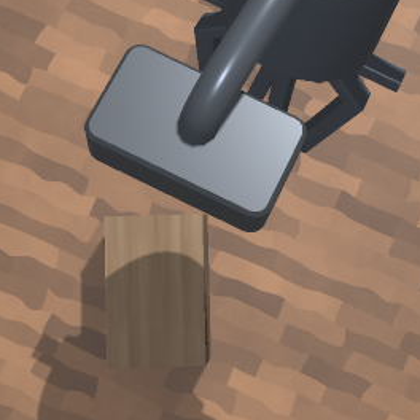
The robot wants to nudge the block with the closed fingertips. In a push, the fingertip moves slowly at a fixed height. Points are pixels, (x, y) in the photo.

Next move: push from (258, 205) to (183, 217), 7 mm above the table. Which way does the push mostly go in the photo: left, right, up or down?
left

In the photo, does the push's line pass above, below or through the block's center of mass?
Above it

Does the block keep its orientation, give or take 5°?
No.
